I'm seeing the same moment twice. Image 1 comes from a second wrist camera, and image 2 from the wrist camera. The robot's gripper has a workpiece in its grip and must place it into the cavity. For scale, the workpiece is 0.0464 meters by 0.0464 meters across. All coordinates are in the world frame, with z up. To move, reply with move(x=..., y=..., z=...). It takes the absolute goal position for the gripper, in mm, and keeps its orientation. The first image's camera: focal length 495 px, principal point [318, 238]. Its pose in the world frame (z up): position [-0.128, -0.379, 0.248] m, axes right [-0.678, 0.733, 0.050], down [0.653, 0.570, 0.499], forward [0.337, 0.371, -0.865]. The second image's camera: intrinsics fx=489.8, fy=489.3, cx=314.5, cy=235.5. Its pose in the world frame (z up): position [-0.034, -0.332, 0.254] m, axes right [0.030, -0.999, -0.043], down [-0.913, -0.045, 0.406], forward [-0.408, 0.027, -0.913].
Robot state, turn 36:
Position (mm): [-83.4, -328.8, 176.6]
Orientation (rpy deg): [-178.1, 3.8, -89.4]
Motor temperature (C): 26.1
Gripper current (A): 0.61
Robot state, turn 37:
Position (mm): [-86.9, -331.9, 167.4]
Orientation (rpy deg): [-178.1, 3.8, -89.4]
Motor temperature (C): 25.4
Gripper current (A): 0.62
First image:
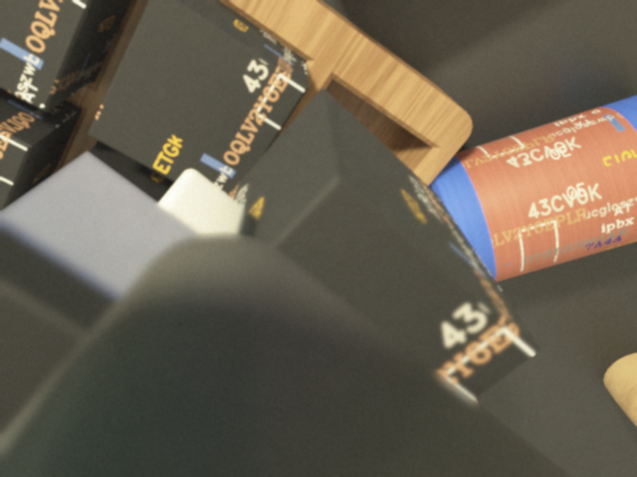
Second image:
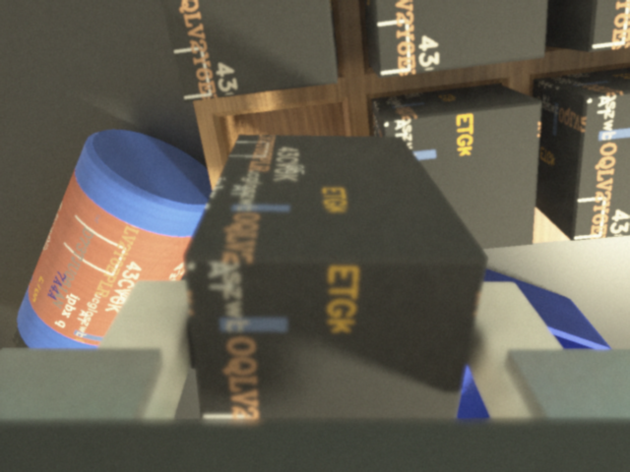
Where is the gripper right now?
[-86.9, -331.9, 167.4]

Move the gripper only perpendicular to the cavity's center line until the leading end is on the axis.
move(x=-88.8, y=-318.3, z=167.4)

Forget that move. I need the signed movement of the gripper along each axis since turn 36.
[-3.5, -3.1, -9.2]

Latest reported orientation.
[-178.1, 3.8, -89.4]
